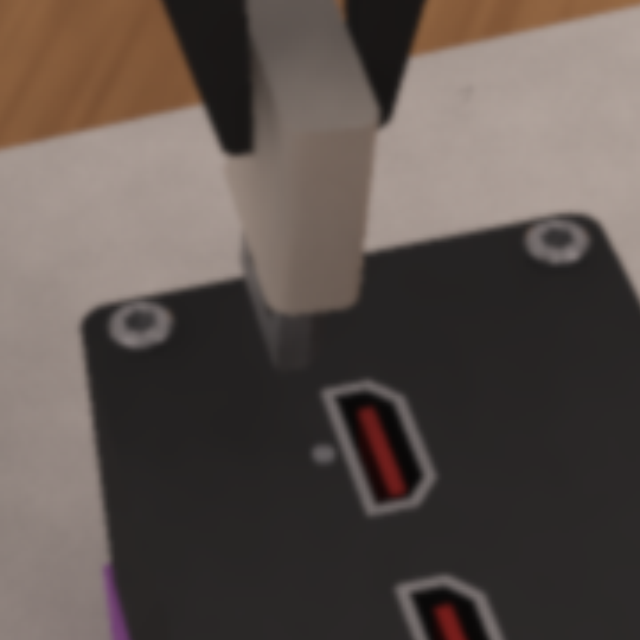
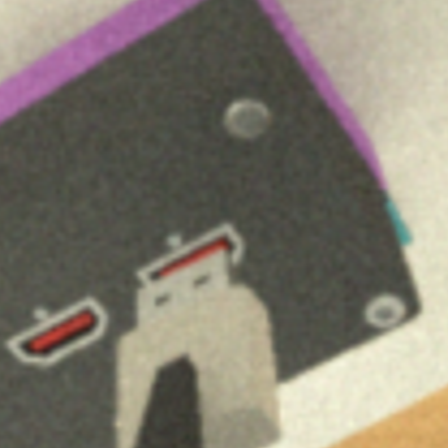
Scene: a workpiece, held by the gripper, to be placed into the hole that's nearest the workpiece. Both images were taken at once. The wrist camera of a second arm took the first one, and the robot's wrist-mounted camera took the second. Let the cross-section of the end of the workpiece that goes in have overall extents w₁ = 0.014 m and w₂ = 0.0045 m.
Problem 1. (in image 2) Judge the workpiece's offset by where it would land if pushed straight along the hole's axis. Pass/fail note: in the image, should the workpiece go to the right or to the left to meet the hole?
To the right

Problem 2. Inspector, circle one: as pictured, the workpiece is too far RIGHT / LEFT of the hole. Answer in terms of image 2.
Left

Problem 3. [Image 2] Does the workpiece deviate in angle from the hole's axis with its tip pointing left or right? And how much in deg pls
left, 1°

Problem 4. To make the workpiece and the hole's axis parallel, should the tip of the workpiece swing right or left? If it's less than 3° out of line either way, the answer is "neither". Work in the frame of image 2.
neither

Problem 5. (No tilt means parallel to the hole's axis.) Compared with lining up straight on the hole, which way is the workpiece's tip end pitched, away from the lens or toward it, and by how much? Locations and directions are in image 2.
Toward the lens, 6°

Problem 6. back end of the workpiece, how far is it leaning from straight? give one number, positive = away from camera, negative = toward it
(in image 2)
+6°

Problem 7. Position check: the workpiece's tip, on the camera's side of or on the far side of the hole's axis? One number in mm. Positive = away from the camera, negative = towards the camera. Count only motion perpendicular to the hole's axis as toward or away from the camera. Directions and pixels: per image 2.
-9

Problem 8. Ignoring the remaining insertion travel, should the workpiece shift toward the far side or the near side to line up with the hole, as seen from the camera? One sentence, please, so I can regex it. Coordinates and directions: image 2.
It should shift toward the far side.
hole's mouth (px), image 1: [381, 444]
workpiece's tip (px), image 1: [282, 315]
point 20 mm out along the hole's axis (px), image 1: [379, 277]
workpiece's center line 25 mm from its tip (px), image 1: [303, 86]
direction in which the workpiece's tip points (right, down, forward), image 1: [-0.05, 0.65, 0.76]
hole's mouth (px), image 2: [194, 264]
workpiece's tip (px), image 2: [189, 278]
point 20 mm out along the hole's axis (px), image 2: [198, 352]
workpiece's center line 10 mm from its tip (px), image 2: [192, 332]
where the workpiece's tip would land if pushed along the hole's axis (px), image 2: [186, 218]
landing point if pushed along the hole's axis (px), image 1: [288, 434]

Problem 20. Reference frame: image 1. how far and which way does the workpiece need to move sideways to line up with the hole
8 mm right

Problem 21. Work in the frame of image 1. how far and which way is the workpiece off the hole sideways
8 mm left

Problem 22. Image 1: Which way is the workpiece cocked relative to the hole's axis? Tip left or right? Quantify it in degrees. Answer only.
left, 6°
